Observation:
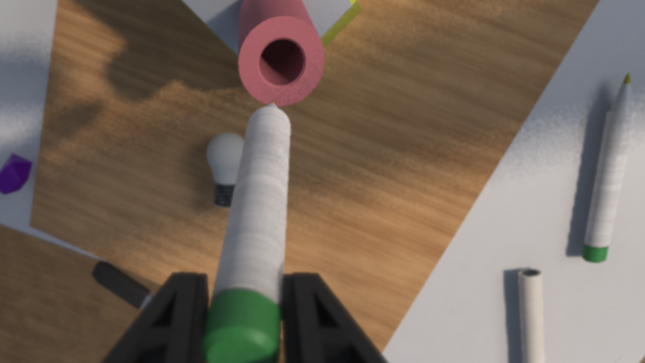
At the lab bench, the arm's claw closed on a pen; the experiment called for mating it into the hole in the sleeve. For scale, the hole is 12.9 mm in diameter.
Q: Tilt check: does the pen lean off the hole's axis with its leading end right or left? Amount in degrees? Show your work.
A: Leading end at [272, 103]
50 mm back along its center line: [259, 202]
If it were straight, that would be at [286, 202]
The difference has a component of 26.3 px left
At about 5.33 px/mm, that's 26.3 / 5.33 = 4.9 mm
Its rear end leans asin(4.9 / 50) = 6° that way, so its leading end points right
Answer: 6° right
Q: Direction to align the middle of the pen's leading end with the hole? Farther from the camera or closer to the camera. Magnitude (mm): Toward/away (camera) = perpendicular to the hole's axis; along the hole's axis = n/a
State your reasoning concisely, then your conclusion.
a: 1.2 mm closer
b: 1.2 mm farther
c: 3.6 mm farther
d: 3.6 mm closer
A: Leading end at [272, 103], hole at [281, 63]
Gap along the axis ≈ 18.8 mm
Pushed straight in, it lands at [268, 79]
Its miss has a component of 12.7 px farther from the camera
Scale that way ≈ 3.5 px/mm
Offset = 12.7 / 3.5 = 3.6 mm
Answer: d
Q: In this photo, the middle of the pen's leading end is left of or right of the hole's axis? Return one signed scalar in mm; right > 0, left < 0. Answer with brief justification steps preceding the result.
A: Leading end at [272, 103], hole at [281, 63]
Gap along the axis ≈ 18.8 mm
Pushed straight in, it lands at [268, 79]
Its miss has a component of 15.6 px left
Scale that way ≈ 3.46 px/mm
Offset = 15.6 / 3.46 = 4.5 mm
Answer: -4.5
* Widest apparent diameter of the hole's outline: 47 px
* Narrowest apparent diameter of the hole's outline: 44 px
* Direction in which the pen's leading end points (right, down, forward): [0.10, -0.64, 0.76]
